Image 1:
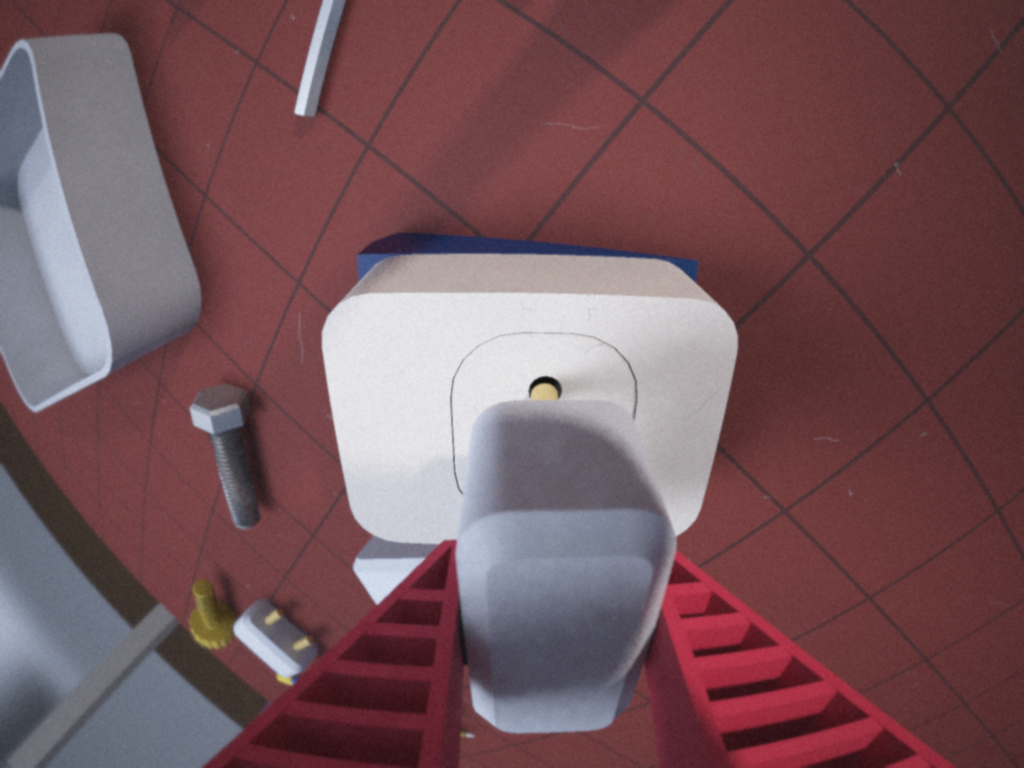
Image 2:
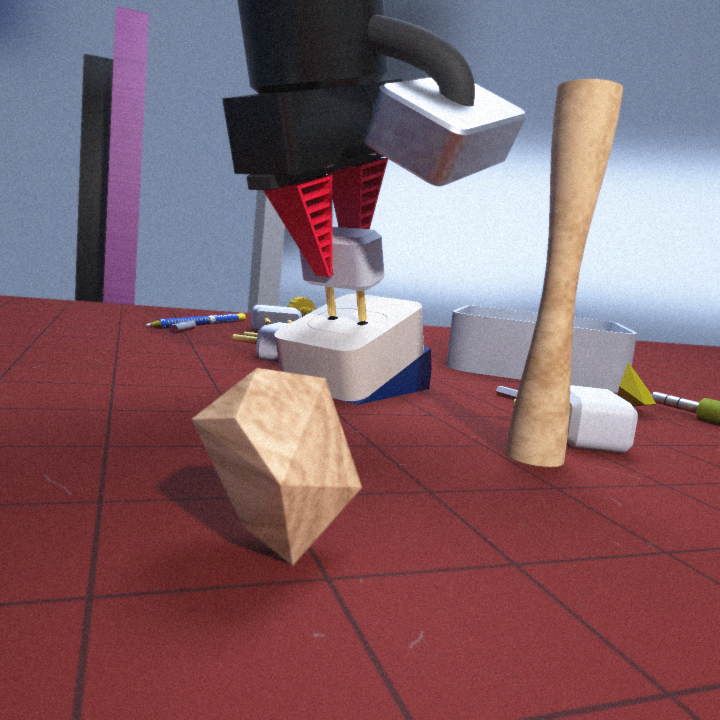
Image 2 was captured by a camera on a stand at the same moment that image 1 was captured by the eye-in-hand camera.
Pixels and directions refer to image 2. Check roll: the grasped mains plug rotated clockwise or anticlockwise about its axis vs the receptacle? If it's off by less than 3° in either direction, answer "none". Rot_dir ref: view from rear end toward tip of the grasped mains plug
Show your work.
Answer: Across its tip, its midline runs from (329, 315) to (366, 320)
Matched to the receptacle, that would run from (329, 314) to (366, 320)
So it's rolled about 1° anticlockwise
Answer: none
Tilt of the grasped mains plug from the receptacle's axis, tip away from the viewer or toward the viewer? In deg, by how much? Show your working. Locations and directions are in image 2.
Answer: If it were straight, the grasped mains plug would be seen about 69° from end-on
It's seen about 69° from end-on
Its rear end leans 69 - 69 = 0°
Answer: 0°
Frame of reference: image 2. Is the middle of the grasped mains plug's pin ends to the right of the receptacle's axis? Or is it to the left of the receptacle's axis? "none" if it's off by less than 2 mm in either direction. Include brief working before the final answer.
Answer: Tip at (347, 317), receptacle at (347, 320)
Gap along the axis ≈ 1.5 mm
Pushed straight in, it lands at (347, 320)
Its miss has a component of 0.4 px to the right
Scale that way ≈ 1.94 px/mm
Offset = 0.4 / 1.94 = 0.2 mm
Answer: none
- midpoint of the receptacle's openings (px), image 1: (542, 438)
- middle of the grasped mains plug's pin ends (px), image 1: (542, 442)
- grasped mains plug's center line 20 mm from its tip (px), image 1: (549, 518)
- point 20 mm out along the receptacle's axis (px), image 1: (549, 512)
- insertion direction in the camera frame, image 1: [-0.01, -0.46, 0.89]
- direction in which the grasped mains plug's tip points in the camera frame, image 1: [-0.01, -0.46, 0.89]
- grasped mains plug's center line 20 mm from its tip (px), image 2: (343, 280)
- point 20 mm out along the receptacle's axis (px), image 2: (343, 283)
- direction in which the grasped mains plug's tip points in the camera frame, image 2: [0.09, 0.91, 0.42]
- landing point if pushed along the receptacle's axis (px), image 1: (542, 437)
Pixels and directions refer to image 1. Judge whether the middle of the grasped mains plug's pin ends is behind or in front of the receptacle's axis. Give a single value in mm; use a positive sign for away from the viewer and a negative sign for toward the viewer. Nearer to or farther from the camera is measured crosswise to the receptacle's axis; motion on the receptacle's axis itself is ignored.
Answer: -0.2
